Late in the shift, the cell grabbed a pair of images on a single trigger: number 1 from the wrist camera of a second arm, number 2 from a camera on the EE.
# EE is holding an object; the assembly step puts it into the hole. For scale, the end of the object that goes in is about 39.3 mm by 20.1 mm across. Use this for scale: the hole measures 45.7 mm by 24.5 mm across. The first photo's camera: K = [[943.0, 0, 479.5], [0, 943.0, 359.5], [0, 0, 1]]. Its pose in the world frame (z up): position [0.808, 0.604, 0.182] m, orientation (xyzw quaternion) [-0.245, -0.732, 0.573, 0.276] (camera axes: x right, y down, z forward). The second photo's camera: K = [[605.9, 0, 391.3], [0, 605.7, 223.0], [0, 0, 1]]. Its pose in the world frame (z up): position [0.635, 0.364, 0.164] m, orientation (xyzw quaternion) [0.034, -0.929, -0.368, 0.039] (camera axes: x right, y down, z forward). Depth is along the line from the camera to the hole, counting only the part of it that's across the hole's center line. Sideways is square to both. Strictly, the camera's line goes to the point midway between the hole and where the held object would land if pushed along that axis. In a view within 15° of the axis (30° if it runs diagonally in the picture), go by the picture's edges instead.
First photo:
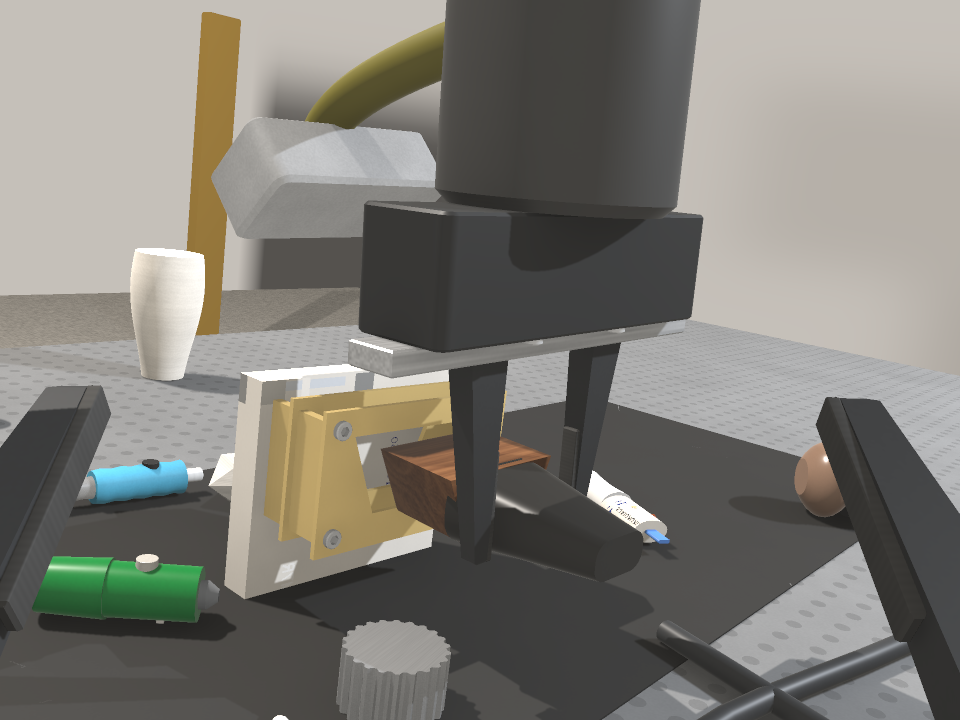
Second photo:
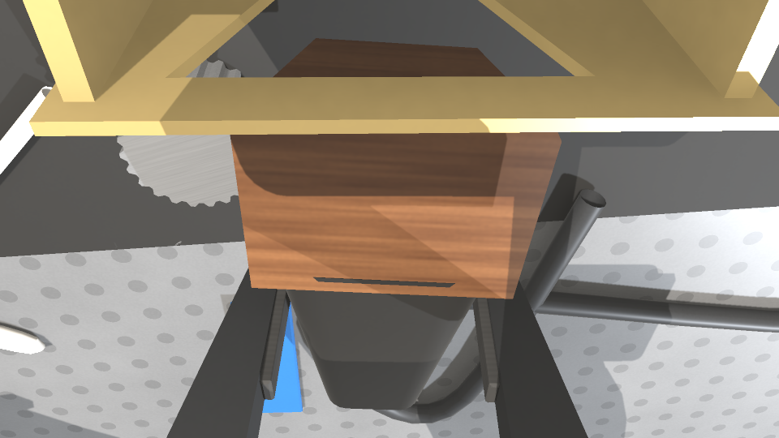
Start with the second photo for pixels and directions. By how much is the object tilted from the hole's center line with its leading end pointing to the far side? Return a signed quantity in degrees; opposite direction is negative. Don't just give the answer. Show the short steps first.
Leading end at (397, 77)
50 mm back along its center line: (378, 320)
If it were straight, that would be at (389, 319)
The difference has a component of 1.3 px to the near side
At about 4.34 px/mm, that's 1.3 / 4.34 = 0.3 mm
Its rear end leans asin(0.3 / 50) = 0° that way
Answer: 0
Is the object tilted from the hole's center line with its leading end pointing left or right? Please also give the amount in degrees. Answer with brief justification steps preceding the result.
Leading end at (397, 77)
50 mm back along its center line: (378, 320)
If it were straight, that would be at (389, 319)
The difference has a component of 11.3 px left
At about 5.42 px/mm, that's 11.3 / 5.42 = 2.1 mm
Its rear end leans asin(2.1 / 50) = 2° that way, so its leading end points right
Answer: Right, 2°
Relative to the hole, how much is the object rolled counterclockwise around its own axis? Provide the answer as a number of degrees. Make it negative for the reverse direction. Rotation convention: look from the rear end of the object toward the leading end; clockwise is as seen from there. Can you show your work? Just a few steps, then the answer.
Across its leading end, its midline runs from (257, 69) to (534, 85)
Matched to the hole, that would run from (256, 72) to (533, 82)
So it's rolled about 3° counterclockwise
Answer: 3
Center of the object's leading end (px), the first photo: (427, 469)
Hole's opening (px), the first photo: (410, 467)
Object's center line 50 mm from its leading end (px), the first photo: (552, 525)
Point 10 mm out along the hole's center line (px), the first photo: (433, 477)
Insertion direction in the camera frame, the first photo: [-0.72, -0.22, 0.65]
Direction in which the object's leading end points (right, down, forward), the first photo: [-0.69, -0.22, 0.69]
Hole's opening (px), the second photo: (380, 37)
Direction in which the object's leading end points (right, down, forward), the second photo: [0.06, -0.73, -0.68]
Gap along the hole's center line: 5.1 mm
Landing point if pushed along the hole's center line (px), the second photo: (398, 40)
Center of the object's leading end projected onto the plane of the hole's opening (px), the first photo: (416, 464)
